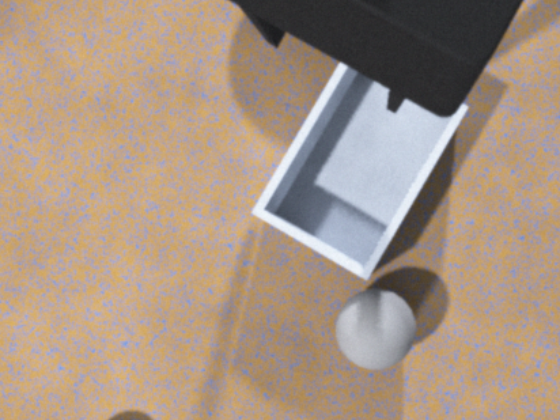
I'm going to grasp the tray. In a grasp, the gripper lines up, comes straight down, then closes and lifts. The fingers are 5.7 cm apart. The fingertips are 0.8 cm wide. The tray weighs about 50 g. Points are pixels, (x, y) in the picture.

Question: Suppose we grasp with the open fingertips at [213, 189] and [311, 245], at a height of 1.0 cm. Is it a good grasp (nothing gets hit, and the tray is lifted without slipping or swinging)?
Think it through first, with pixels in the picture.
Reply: Way in: a finger hits the tray at [306, 245].
Answer: No.
